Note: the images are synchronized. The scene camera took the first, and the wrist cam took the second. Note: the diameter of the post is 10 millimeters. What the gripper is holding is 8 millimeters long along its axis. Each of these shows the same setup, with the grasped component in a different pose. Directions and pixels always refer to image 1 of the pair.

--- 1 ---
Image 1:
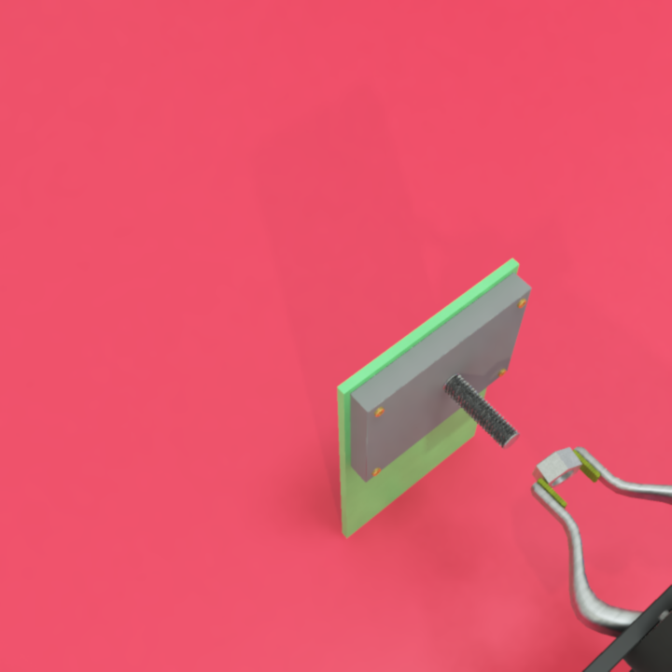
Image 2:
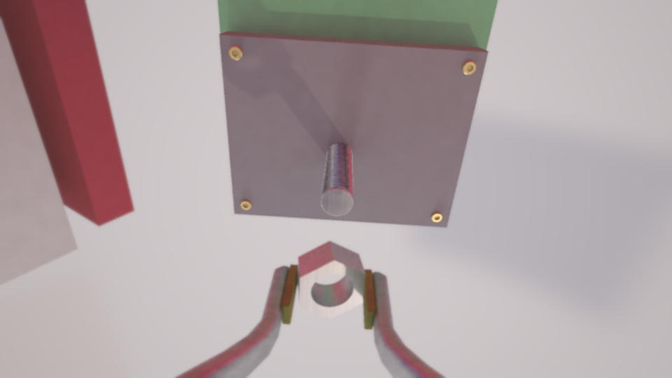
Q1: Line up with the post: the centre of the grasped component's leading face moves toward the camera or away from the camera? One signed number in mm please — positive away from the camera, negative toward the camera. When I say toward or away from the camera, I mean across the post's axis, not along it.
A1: 9
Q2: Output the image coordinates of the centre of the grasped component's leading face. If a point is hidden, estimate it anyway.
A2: (550, 460)
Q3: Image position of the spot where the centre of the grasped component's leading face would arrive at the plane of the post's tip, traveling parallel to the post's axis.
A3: (518, 429)
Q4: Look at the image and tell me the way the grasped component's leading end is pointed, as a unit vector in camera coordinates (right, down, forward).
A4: [-0.49, -0.76, 0.44]

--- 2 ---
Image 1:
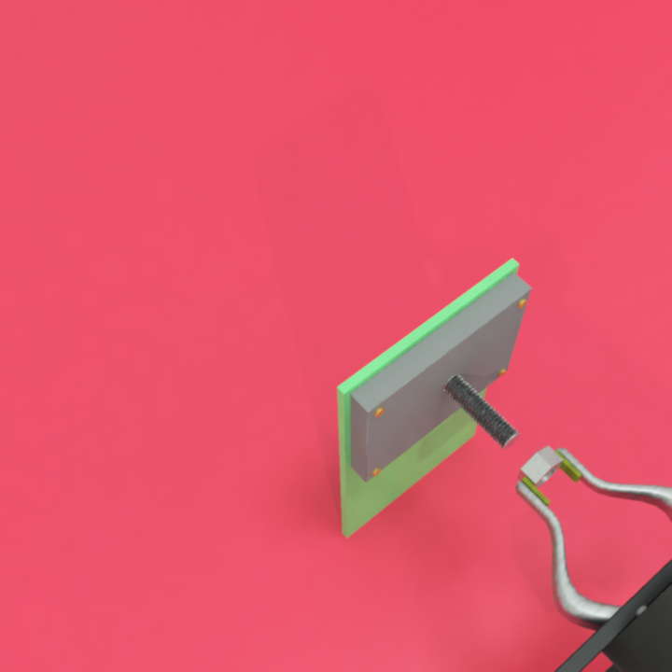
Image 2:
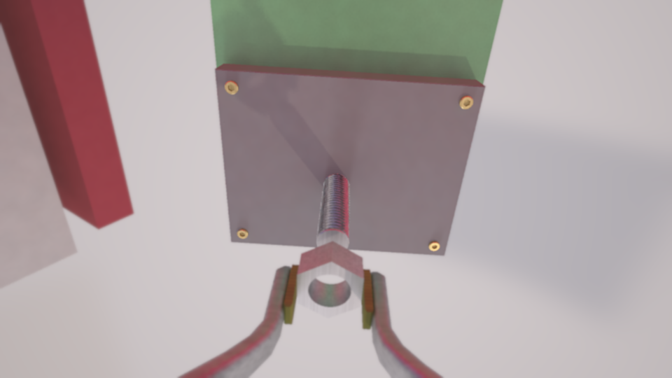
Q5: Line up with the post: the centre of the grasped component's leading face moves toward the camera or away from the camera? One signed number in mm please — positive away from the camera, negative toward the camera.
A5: 0
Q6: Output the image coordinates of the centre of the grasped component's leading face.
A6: (532, 461)
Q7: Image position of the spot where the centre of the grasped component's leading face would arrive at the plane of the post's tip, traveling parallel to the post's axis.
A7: (512, 441)
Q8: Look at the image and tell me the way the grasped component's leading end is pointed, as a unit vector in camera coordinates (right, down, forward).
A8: [-0.64, -0.65, 0.41]

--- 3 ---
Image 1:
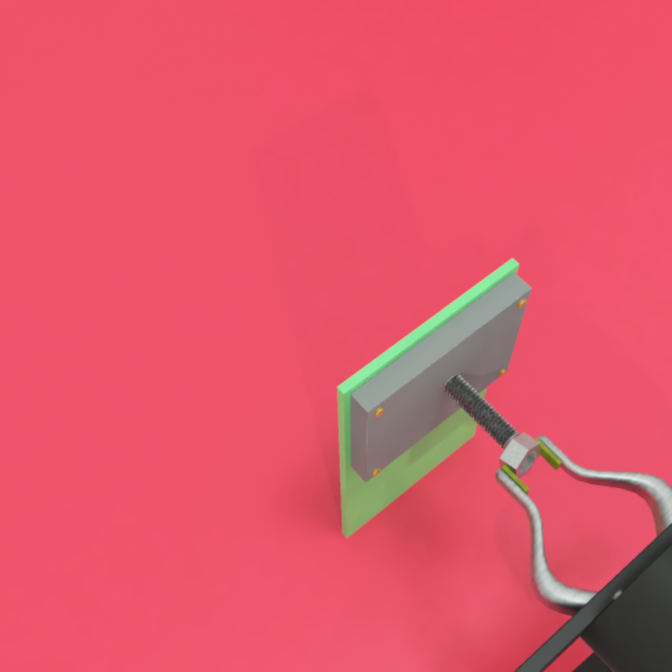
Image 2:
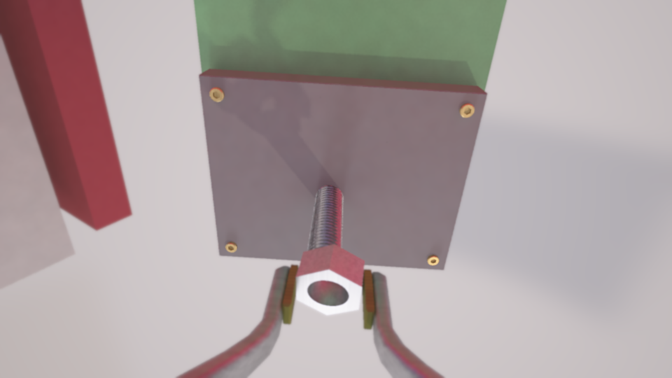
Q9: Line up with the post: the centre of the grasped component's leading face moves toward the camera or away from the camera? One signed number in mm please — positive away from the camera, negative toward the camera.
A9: 0
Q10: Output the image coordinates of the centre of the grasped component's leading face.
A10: (511, 450)
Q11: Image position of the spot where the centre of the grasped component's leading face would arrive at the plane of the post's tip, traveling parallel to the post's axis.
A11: (507, 446)
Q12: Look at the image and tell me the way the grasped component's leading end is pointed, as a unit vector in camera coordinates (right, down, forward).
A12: [-0.70, -0.48, 0.53]

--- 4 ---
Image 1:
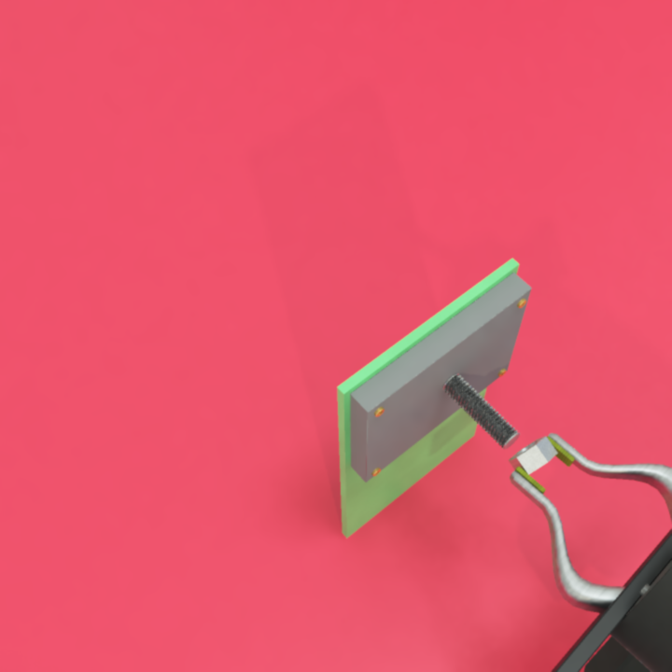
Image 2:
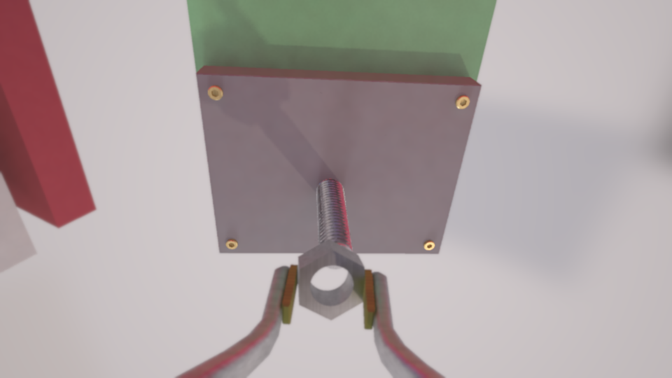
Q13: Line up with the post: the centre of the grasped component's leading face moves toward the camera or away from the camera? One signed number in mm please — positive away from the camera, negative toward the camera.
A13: -1
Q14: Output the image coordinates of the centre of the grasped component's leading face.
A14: (526, 447)
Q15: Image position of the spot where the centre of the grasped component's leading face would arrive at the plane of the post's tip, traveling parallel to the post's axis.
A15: (516, 438)
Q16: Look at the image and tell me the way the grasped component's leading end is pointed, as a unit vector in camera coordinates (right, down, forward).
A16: [-0.56, -0.82, 0.12]

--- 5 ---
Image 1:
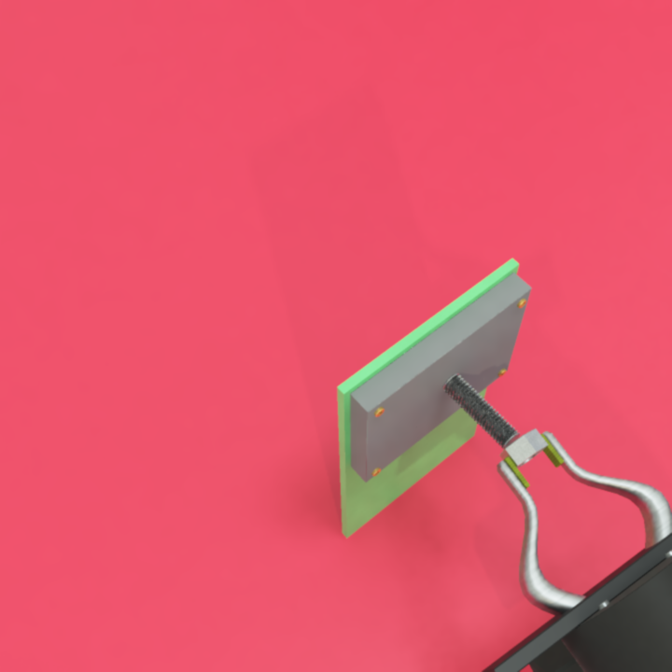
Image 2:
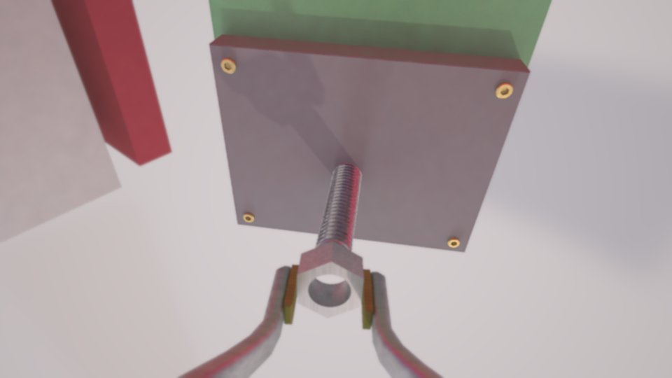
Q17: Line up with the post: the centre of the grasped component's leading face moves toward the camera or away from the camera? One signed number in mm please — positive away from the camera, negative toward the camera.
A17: 3
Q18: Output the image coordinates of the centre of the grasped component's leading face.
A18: (517, 441)
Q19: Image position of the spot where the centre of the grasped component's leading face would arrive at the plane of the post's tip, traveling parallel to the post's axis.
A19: (513, 437)
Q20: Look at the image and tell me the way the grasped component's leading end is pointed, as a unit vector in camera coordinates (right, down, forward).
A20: [-0.56, -0.77, 0.30]

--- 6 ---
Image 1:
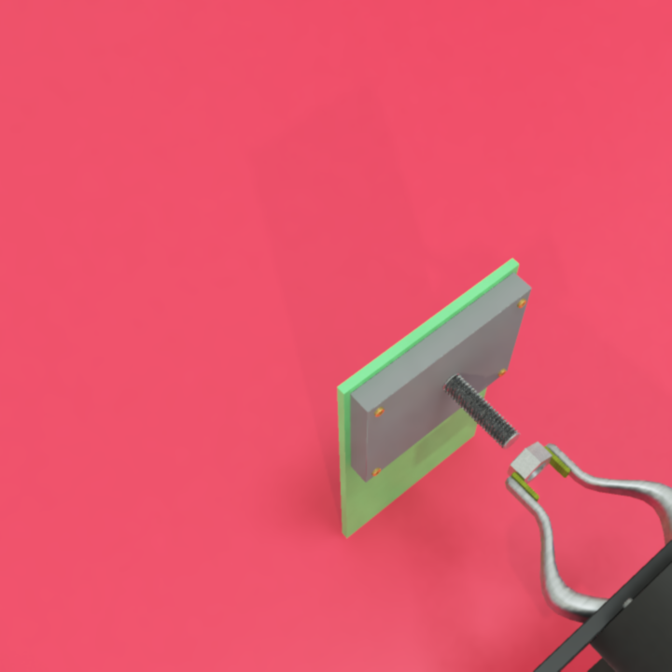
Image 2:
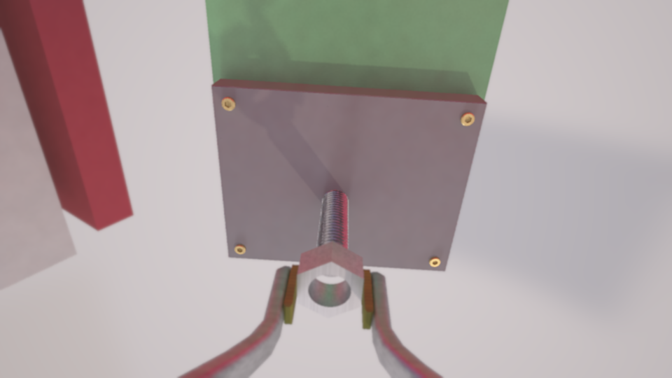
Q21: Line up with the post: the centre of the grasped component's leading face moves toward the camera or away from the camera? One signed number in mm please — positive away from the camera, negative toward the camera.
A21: -4
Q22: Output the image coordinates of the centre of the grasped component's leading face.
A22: (521, 457)
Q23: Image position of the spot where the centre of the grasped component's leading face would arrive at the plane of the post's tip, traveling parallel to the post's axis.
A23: (510, 445)
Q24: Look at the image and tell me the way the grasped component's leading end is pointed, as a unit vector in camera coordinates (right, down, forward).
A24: [-0.64, -0.65, 0.41]
